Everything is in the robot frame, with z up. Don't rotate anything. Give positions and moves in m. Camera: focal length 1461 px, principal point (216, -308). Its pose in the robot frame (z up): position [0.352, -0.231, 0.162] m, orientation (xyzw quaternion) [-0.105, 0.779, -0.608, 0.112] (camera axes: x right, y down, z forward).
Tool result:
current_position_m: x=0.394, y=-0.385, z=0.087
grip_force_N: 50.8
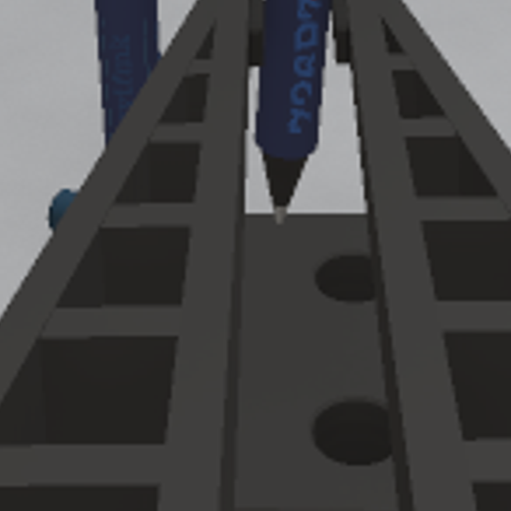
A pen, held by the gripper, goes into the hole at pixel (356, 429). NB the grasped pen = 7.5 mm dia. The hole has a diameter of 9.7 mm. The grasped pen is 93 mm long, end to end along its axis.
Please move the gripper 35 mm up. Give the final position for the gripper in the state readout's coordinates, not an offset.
x=0.394, y=-0.385, z=0.122
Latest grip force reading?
50.8 N
